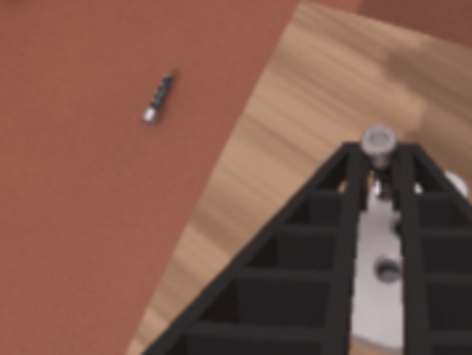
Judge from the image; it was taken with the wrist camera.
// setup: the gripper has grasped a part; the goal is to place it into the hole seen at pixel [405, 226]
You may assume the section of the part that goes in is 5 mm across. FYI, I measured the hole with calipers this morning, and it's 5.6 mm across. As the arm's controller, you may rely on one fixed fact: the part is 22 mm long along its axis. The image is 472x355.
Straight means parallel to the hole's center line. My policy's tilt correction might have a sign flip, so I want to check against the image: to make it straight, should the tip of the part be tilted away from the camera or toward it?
The tip should be tilted away from the camera.

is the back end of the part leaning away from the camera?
yes

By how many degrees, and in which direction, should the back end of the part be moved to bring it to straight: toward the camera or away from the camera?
9.0°, toward the camera

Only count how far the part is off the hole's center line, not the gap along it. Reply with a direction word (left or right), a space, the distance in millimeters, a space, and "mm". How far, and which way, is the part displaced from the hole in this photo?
left 4 mm

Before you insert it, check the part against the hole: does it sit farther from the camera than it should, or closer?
Farther

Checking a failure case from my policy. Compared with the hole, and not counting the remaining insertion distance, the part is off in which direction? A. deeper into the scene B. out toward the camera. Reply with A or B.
A

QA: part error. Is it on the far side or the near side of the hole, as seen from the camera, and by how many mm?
Far side, 3 mm
